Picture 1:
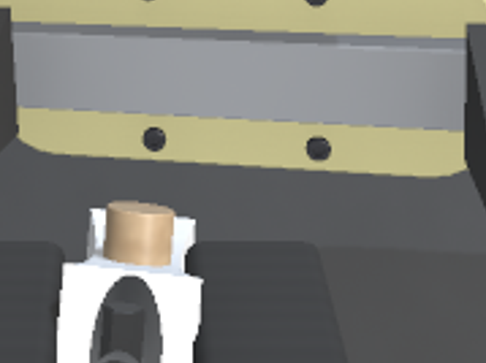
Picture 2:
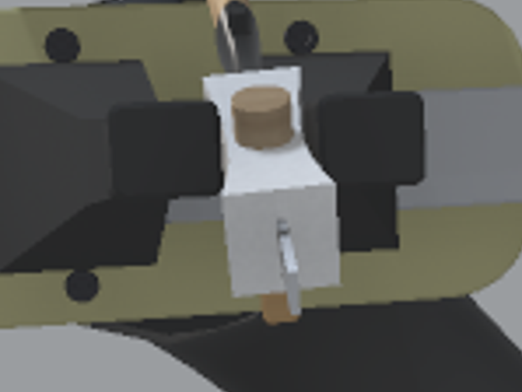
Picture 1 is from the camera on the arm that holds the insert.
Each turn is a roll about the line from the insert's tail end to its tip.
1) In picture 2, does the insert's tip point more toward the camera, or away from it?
Toward
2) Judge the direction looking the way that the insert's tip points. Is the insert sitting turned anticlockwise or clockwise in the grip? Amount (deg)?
Clockwise, 5.3 degrees
